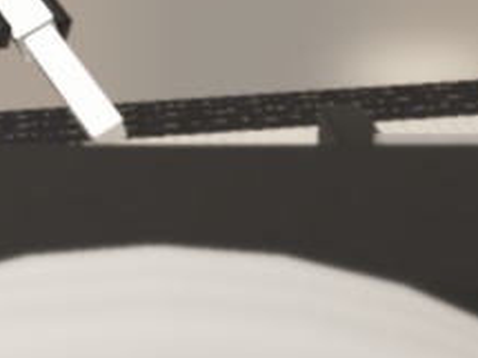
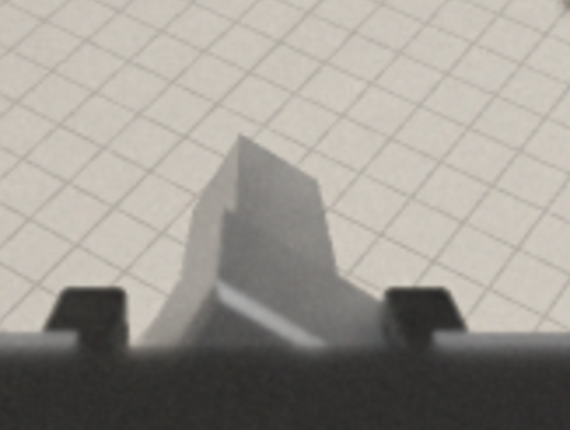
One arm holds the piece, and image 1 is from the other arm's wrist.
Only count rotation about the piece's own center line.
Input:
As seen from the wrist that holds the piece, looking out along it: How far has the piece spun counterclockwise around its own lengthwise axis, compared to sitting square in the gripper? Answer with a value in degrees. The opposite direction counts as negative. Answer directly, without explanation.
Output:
-31.5
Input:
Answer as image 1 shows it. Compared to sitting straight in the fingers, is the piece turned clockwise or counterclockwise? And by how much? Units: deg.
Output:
31.5° counterclockwise
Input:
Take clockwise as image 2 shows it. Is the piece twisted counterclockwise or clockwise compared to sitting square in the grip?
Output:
clockwise
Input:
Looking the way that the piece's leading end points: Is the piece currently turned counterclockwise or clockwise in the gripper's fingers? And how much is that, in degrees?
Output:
31.5° clockwise
